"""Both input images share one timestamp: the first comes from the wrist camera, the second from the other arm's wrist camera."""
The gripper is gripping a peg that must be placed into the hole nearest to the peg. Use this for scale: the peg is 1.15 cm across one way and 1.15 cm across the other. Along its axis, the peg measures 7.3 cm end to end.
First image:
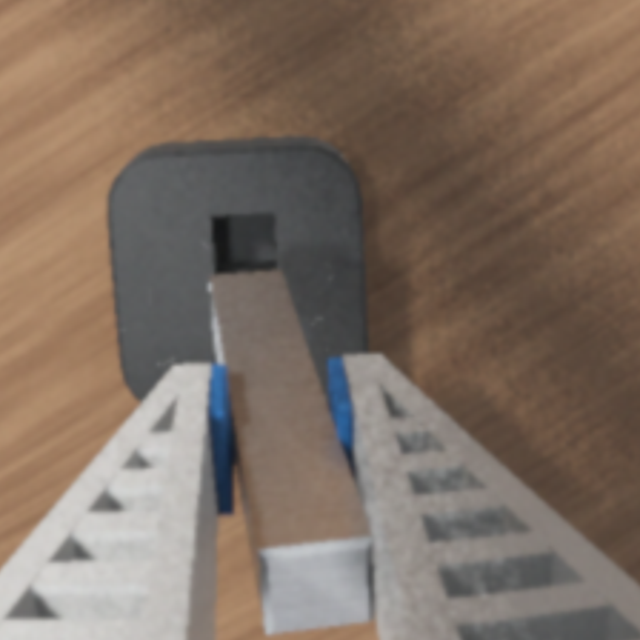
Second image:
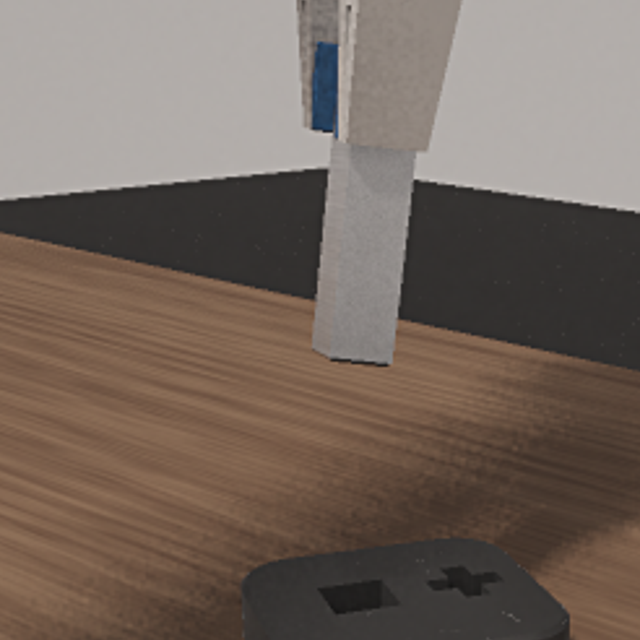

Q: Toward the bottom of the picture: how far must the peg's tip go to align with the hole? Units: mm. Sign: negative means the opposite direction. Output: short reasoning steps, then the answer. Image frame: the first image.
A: Tip at (247, 303), hole at (244, 245)
Gap along the axis ≈ 46.3 mm
Pushed straight in, it lands at (249, 246)
Its miss has a component of 0.7 px toward the bottom of the picture
Scale that way ≈ 4.8 px/mm
Offset = 0.7 / 4.8 = 0.1 mm
=> -0.1

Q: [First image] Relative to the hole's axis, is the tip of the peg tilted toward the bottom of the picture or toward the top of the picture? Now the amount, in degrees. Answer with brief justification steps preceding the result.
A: Tip at (247, 303)
50 mm back along its center line: (288, 473)
If it were straight, that would be at (243, 412)
The difference has a component of 65.0 px toward the bottom of the picture
At about 7.8 px/mm, that's 65.0 / 7.8 = 8.3 mm
Its back end leans asin(8.3 / 50) = 10° that way, so its tip points toward the top of the picture
=> 10° up

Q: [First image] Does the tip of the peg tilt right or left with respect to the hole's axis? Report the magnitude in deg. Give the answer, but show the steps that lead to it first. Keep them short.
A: Tip at (247, 303)
50 mm back along its center line: (288, 473)
If it were straight, that would be at (243, 412)
The difference has a component of 43.0 px right
At about 8.53 px/mm, that's 43.0 / 8.53 = 5.0 mm
Its back end leans asin(5.0 / 50) = 6° that way, so its tip points left
=> 6° left

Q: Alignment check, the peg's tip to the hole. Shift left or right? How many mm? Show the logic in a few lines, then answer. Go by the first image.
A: Tip at (247, 303), hole at (244, 245)
Gap along the axis ≈ 46.3 mm
Pushed straight in, it lands at (249, 246)
Its miss has a component of 4.8 px right
Scale that way ≈ 4.89 px/mm
Offset = 4.8 / 4.89 = 1.0 mm
=> 1.0 mm left
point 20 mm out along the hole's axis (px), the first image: (243, 267)
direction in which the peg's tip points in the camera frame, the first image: [-0.20, -0.26, 0.94]
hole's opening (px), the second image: (358, 596)
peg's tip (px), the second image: (350, 360)
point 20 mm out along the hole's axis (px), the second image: (355, 499)
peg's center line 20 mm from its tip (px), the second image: (363, 246)
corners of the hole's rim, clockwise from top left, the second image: (316, 588), (380, 579), (402, 604), (335, 614)
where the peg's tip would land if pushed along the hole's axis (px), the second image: (358, 594)

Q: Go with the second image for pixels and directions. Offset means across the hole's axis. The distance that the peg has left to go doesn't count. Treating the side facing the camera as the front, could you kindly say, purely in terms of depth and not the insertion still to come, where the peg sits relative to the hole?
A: Behind it
